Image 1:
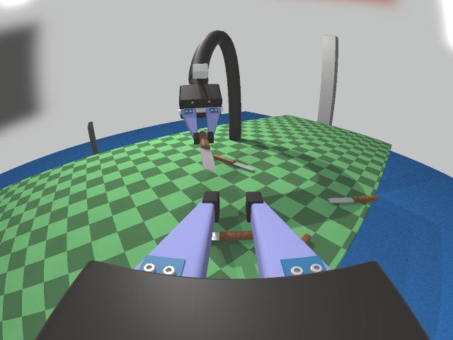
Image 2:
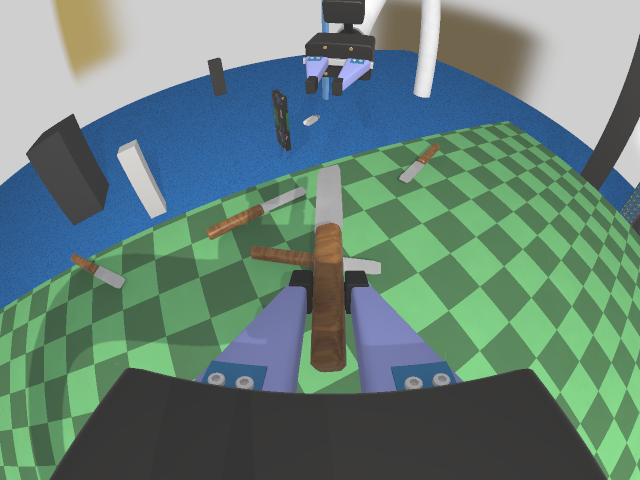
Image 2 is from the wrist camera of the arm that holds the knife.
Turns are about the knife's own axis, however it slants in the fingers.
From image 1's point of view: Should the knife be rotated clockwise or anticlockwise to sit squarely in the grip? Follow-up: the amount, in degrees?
19° anticlockwise
